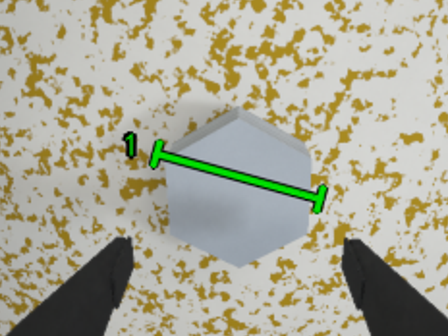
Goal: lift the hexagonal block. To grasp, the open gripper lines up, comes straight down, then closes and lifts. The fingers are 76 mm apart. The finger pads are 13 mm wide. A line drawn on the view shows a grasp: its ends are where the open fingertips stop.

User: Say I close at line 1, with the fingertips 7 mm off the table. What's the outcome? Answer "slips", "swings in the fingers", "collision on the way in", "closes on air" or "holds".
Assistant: holds
